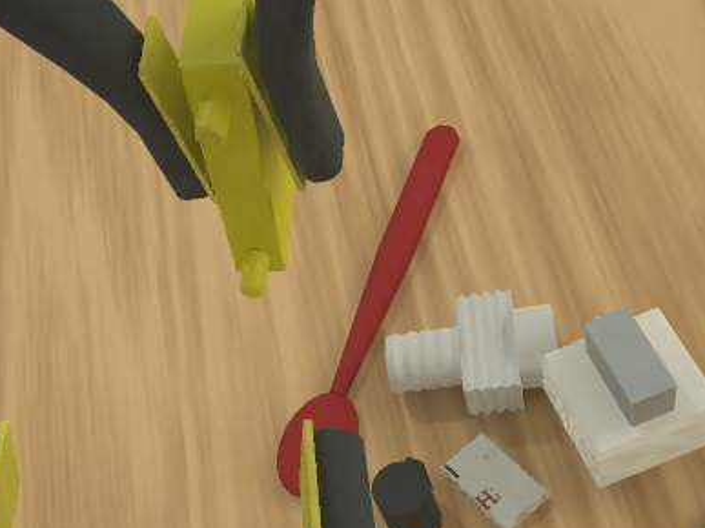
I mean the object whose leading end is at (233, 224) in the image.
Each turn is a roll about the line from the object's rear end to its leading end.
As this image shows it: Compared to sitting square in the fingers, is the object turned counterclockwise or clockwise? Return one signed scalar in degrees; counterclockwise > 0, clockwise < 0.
-10.1
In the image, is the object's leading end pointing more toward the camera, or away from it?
Toward
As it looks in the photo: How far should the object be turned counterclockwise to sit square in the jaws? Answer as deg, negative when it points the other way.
10.1
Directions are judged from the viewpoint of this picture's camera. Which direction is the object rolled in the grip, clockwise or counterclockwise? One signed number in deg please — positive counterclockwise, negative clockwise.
-10.1
